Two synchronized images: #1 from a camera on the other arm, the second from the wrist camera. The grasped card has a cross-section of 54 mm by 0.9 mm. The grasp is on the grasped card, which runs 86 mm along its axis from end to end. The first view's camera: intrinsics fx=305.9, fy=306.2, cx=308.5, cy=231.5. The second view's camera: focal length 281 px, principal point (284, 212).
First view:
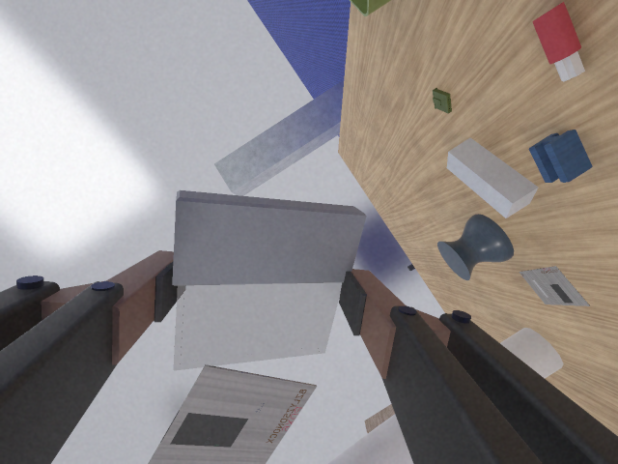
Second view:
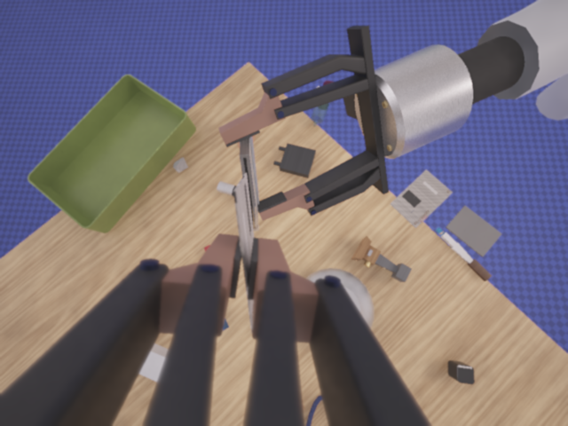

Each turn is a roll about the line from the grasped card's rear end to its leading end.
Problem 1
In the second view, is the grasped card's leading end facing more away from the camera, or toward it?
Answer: away
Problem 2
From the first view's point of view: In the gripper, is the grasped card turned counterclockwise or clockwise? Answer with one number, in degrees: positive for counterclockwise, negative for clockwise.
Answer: -13.0
